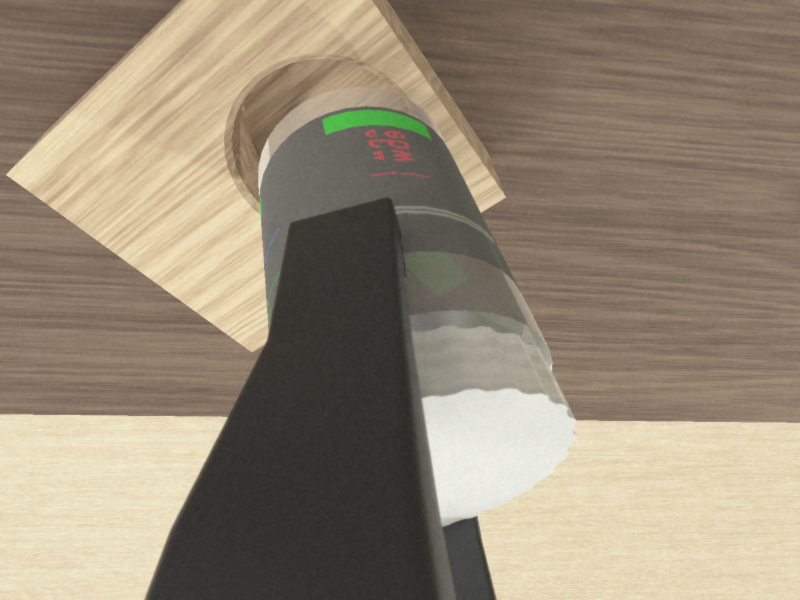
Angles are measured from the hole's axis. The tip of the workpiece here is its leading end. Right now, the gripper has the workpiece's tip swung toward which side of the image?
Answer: Left
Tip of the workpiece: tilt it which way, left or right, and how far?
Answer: 9° to the right
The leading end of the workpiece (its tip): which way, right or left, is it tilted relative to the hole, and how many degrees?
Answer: Left, 9°
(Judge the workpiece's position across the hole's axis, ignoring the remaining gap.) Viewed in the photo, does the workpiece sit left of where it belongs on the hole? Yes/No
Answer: No
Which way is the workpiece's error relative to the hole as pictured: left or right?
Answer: Right
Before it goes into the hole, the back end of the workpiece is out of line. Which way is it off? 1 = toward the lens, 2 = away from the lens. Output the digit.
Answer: 2
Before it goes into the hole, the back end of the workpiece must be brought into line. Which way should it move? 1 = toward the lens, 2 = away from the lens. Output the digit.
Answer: 1
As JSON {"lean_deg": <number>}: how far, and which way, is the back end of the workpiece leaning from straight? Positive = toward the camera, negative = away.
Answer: {"lean_deg": -5}
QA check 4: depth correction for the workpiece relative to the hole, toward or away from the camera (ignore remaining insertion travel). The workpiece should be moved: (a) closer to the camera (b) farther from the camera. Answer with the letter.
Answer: b
